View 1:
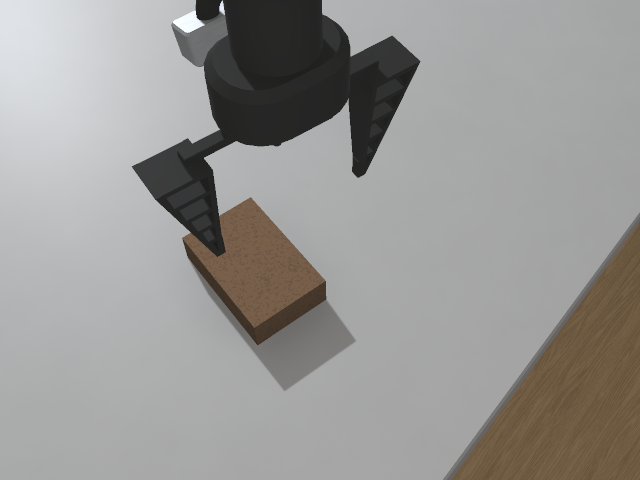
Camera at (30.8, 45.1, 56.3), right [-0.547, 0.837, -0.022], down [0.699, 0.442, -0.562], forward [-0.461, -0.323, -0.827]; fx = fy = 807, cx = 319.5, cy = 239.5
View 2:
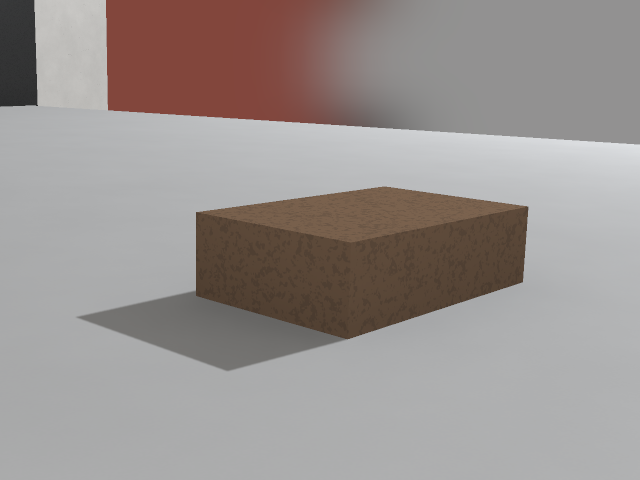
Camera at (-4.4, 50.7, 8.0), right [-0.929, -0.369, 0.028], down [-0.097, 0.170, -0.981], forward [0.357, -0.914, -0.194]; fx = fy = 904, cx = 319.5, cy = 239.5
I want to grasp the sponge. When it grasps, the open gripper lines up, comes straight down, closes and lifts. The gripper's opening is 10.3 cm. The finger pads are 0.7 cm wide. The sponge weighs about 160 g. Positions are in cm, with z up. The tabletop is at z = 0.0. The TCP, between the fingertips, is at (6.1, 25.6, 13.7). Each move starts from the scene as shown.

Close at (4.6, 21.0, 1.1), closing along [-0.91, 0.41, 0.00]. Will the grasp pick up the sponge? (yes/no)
yes

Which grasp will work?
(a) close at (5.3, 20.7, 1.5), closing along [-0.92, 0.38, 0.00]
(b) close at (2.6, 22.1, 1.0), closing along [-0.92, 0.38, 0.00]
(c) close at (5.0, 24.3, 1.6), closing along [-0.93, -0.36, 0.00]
(a)

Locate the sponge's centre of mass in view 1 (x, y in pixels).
(254, 268)

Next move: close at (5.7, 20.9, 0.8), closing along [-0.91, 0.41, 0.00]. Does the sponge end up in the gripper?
Yes

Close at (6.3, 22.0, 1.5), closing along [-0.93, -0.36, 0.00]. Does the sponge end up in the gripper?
No.

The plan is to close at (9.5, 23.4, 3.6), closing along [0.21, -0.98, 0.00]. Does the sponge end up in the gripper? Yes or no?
No

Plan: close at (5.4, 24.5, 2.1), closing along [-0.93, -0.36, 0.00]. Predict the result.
It slips out as the fingers close.

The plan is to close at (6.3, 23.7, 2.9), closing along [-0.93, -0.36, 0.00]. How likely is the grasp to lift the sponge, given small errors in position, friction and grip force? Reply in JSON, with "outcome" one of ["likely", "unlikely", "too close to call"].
{"outcome": "unlikely"}

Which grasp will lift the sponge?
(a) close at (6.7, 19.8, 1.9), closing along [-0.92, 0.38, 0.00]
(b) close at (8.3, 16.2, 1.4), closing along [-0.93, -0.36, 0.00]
(a)

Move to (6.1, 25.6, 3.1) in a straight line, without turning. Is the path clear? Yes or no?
Yes

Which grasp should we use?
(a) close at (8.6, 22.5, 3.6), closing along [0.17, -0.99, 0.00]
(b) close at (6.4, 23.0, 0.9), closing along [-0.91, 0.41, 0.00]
(b)
